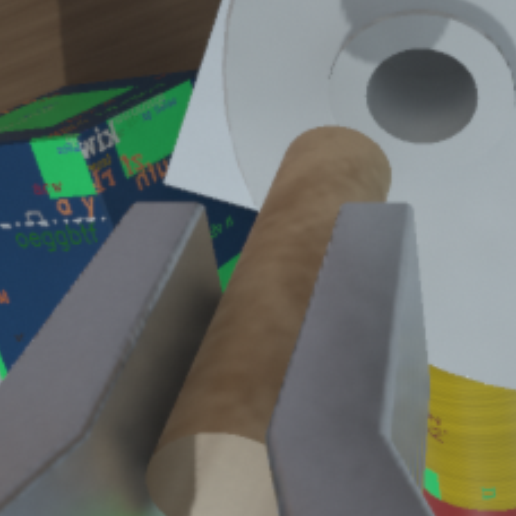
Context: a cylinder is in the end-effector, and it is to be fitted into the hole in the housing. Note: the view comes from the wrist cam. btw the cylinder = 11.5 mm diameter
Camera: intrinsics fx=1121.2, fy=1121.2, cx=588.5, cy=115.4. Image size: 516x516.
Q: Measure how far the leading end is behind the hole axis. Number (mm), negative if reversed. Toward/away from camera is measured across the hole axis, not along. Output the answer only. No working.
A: 5.2
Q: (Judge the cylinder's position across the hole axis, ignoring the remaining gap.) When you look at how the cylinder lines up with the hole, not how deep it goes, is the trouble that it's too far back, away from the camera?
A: Yes
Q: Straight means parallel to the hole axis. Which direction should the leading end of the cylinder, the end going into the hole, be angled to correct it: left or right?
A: left
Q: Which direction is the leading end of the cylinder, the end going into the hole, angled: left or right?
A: right
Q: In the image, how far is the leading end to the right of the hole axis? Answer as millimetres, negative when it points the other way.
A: -8.1
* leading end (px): (337, 172)
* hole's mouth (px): (422, 97)
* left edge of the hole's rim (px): (366, 90)
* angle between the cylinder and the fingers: 0.0°
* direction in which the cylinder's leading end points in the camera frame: [0.00, -0.50, 0.86]
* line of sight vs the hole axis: 30.8°
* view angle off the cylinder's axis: 35.2°
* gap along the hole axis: 8.7 mm
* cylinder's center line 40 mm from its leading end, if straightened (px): (287, 469)
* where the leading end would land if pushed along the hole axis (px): (344, 128)
